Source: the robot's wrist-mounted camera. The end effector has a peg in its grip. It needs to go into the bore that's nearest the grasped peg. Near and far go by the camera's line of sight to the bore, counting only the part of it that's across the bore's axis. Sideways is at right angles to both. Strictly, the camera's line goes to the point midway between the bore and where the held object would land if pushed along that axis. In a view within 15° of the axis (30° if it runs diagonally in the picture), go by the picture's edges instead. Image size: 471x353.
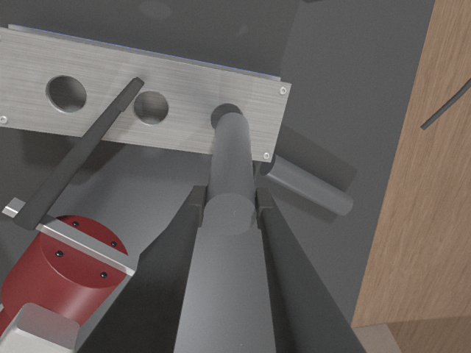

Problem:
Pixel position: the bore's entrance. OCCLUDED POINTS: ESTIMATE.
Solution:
(226, 120)
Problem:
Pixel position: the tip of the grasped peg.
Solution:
(233, 128)
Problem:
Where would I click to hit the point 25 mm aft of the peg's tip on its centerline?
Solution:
(232, 142)
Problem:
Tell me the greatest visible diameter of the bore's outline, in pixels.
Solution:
32
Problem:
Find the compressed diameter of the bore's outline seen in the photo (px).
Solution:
31
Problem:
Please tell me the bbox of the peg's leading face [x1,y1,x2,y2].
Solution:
[216, 112, 249, 142]
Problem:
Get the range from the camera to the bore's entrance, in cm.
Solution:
23.5 cm
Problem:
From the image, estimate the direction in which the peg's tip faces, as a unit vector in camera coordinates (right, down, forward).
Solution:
[0.01, -0.50, 0.86]
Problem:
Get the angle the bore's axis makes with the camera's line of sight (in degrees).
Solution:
17
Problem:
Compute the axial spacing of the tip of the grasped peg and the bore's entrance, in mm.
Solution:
8.7
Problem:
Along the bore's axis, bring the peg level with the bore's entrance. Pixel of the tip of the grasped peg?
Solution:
(231, 124)
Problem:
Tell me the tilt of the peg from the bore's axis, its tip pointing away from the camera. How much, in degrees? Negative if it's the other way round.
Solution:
0
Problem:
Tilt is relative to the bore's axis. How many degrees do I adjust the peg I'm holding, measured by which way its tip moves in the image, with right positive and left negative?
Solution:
-10°
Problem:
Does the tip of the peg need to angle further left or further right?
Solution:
Further left
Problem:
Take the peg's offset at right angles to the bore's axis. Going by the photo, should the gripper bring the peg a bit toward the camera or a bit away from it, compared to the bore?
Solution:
A bit toward the camera, 4.3 mm.
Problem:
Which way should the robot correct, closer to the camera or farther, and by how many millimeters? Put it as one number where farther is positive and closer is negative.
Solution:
-4.3 mm
